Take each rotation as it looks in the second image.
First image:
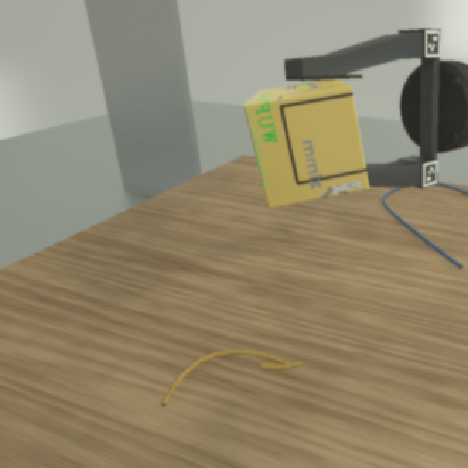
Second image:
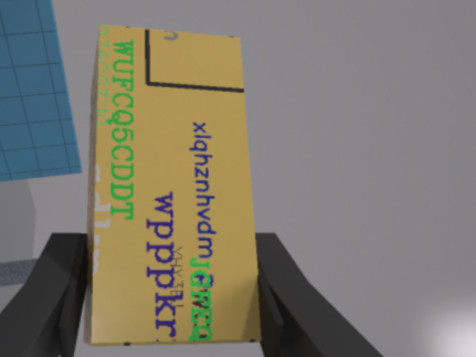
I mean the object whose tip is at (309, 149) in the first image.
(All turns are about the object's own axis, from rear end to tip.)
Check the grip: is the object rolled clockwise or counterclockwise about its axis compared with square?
Clockwise
